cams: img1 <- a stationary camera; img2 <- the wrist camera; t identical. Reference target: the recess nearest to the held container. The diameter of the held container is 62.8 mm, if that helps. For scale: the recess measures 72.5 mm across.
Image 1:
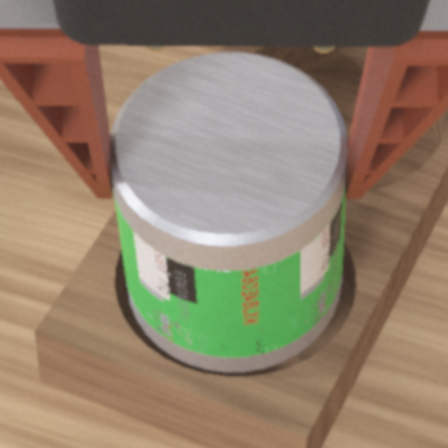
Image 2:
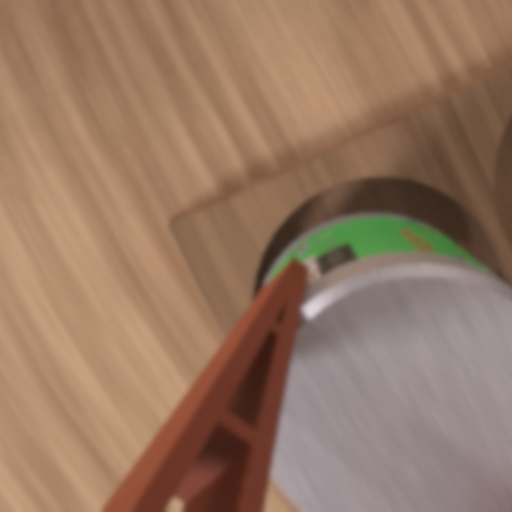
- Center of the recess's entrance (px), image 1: x=235, y=278
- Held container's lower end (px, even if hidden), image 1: x=234, y=282
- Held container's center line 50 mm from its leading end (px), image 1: x=230, y=184
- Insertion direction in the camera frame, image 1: [-0.02, 0.61, 0.79]
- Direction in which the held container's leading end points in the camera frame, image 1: [0.02, 0.51, 0.86]
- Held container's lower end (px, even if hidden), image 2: x=373, y=322
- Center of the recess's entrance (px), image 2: x=383, y=303
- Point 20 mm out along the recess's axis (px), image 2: x=401, y=317
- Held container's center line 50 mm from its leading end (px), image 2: x=403, y=385
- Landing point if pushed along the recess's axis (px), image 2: x=369, y=318
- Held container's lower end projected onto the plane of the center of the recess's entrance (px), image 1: x=234, y=293
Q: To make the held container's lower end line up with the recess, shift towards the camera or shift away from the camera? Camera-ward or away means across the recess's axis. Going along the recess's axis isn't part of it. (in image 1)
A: Away
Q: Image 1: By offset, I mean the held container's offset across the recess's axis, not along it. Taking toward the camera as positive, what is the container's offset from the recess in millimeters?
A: 6.0 mm
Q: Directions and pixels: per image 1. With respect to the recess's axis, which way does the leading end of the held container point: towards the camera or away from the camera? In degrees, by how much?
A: Away, 6°
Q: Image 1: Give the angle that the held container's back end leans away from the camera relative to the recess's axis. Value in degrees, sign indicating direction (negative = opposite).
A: -6
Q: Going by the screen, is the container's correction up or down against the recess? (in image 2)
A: The correction is up on the screen.
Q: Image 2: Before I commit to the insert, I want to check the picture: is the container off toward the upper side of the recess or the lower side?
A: It's off toward the lower side in the picture.
